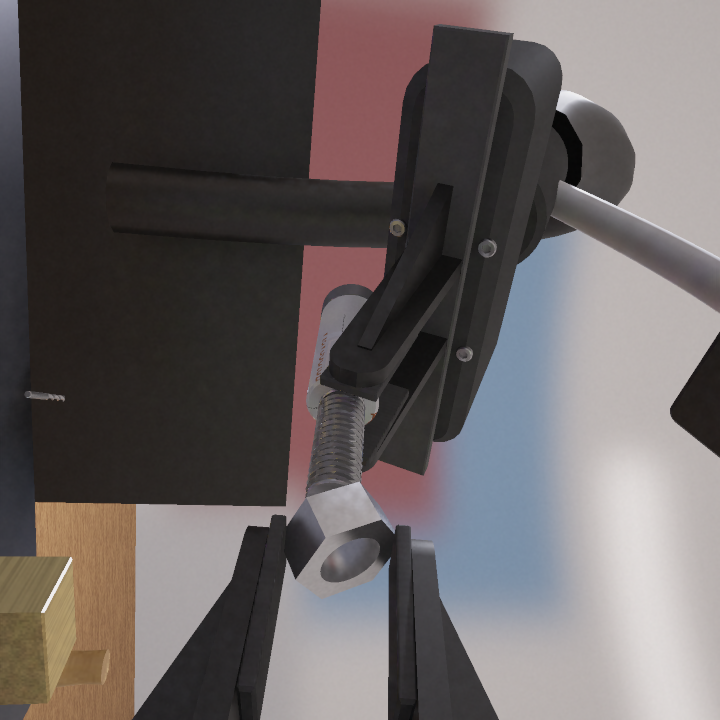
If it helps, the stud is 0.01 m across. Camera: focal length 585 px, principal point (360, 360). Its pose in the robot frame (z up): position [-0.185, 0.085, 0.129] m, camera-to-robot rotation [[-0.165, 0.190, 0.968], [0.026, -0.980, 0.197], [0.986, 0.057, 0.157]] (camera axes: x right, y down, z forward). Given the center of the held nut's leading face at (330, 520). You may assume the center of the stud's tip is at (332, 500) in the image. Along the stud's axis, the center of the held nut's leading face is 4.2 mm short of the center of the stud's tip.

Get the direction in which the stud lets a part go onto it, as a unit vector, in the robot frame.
[0.67, 0.73, 0.14]
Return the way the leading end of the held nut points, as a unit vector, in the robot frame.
[0.66, 0.68, -0.33]
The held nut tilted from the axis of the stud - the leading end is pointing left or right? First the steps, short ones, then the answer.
Leading end at (330, 520)
10 mm back along its center line: (354, 568)
If it were straight, that would be at (325, 571)
The difference has a component of 29.2 px right
At about 6.41 px/mm, that's 29.2 / 6.41 = 4.6 mm
Its rear end leans asin(4.6 / 10) = 27° that way, so its leading end points left
So: Left
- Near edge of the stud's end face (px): (334, 481)
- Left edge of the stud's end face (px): (305, 498)
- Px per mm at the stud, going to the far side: 3.9
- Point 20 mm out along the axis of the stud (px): (321, 605)
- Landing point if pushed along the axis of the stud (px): (332, 500)
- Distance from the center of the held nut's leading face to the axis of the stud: 0.0 mm
